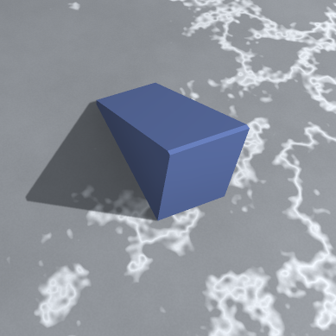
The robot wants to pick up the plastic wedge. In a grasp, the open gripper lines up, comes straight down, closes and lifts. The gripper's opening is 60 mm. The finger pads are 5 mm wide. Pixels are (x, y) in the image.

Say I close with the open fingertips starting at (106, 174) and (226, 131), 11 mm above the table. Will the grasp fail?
No
